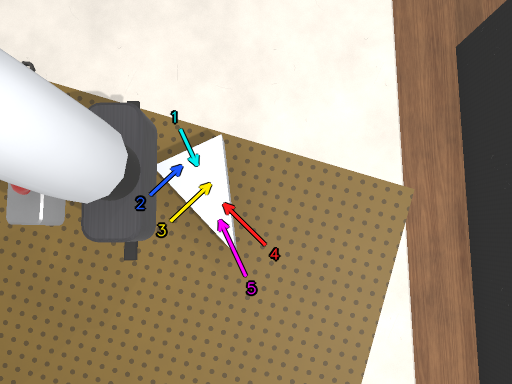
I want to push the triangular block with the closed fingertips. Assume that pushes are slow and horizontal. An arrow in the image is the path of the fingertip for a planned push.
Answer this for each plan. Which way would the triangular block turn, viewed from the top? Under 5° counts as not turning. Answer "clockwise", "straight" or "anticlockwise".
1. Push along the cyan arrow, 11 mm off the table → straight
